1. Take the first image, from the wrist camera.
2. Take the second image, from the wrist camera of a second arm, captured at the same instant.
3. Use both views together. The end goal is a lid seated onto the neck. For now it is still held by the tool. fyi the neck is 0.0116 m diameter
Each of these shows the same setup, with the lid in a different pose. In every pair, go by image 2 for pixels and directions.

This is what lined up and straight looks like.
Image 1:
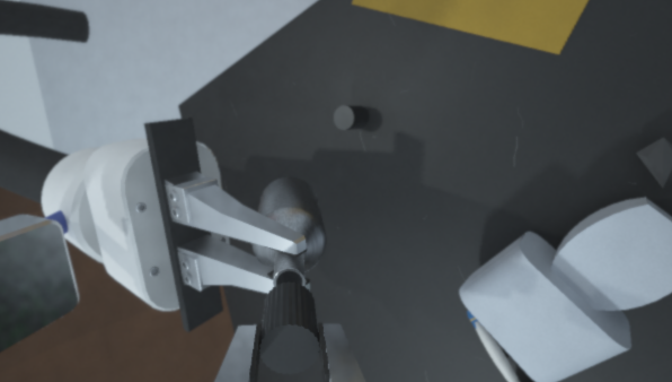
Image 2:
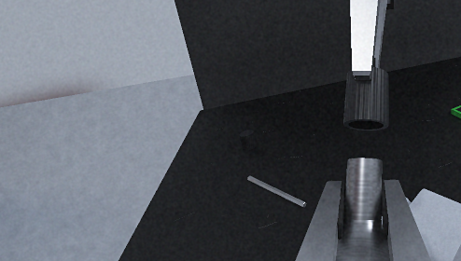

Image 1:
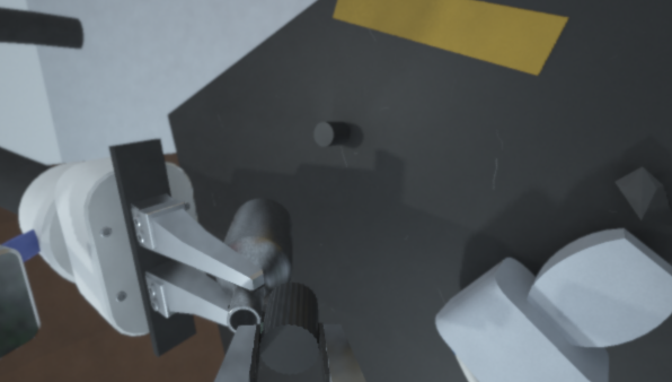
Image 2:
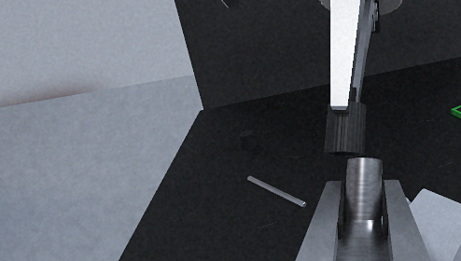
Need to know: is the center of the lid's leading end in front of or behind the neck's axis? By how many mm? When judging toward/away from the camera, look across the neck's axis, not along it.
17.8 mm behind

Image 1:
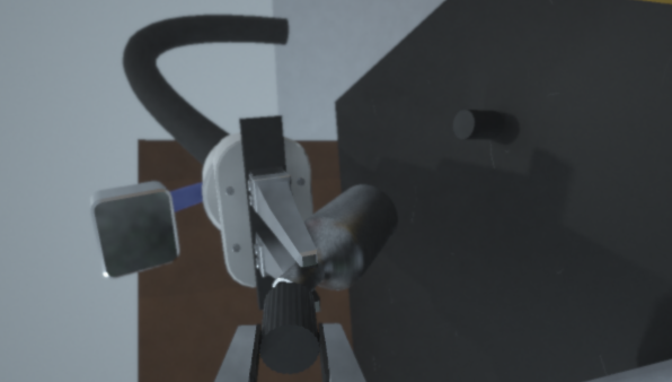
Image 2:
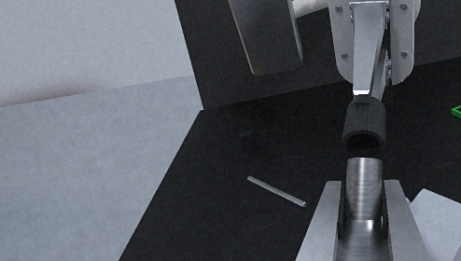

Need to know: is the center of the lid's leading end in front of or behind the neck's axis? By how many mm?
4.9 mm behind

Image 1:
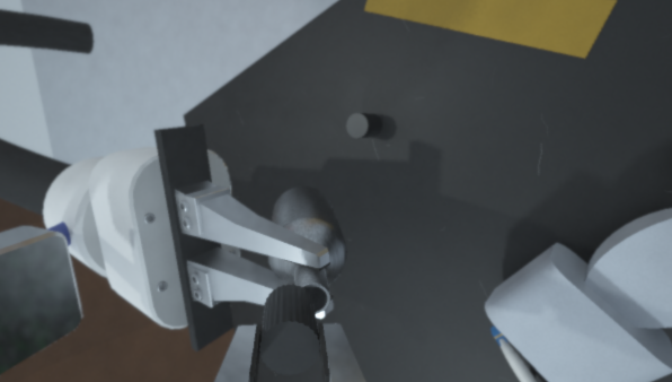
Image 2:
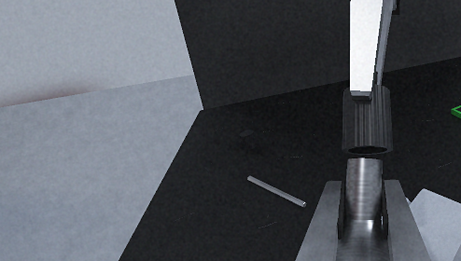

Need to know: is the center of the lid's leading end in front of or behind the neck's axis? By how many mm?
7.8 mm in front
